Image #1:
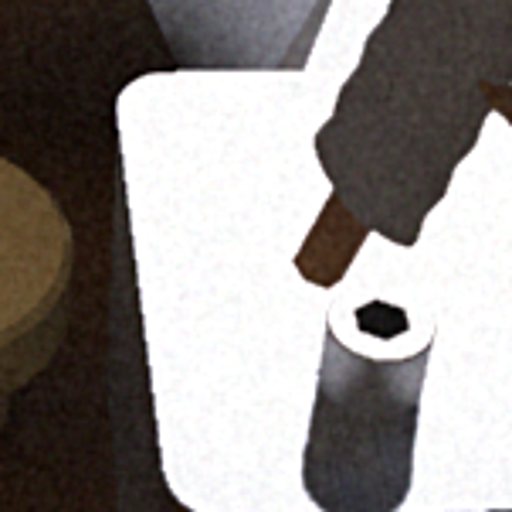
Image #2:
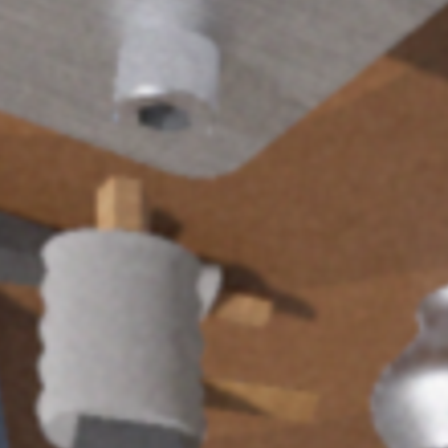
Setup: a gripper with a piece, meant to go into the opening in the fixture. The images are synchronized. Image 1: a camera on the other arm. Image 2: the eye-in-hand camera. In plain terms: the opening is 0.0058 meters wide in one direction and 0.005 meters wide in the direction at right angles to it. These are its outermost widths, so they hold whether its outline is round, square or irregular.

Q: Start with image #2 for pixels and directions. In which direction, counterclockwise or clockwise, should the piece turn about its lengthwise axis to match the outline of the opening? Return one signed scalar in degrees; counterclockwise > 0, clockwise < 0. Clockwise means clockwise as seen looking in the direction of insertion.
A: -18

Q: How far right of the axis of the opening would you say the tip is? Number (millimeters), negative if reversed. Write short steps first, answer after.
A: Tip at (123, 193), opening at (164, 118)
Gap along the axis ≈ 5.5 mm
Pushed straight in, it lands at (129, 144)
Its miss has a component of 31.3 px left
Scale that way ≈ 10.39 px/mm
Offset = 31.3 / 10.39 = 3.0 mm
Answer: -3.0

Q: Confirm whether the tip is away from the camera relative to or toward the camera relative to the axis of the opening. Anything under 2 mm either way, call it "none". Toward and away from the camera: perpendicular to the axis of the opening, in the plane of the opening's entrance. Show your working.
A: Image #2: tip at (123, 193), opening at (164, 118)
Image #1: tip at (315, 272), opening at (381, 319)
Let g be the gap along the axis, d the offset away from image #2's camera, and s the offset to the right in image #2
s ≈ -3.0 mm
In image #2 it looks 7.7 mm out along the axis: 0.86 g + 0.52 d = 7.7
In image #1 it looks 2.8 mm out along the axis: 0.72 g - 0.47 d - 0.51 s = 2.8
Solving: g = 5.5 mm, d = 5.7 mm
Answer: away

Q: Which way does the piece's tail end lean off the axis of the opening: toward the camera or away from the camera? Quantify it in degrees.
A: 19° toward

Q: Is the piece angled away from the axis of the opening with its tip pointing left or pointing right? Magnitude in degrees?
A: 5° left
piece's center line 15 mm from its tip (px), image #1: (396, 133)
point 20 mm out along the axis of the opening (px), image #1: (417, 139)
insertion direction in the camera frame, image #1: [-0.07, 0.64, 0.77]
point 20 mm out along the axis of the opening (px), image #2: (142, 304)
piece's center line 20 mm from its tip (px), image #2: (123, 341)
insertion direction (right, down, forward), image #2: [0.11, -0.84, 0.53]
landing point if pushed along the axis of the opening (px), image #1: (308, 319)

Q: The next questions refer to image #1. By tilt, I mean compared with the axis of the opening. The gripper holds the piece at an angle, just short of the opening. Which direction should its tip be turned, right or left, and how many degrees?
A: Right, 18 degrees

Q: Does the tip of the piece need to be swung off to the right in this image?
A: Yes.
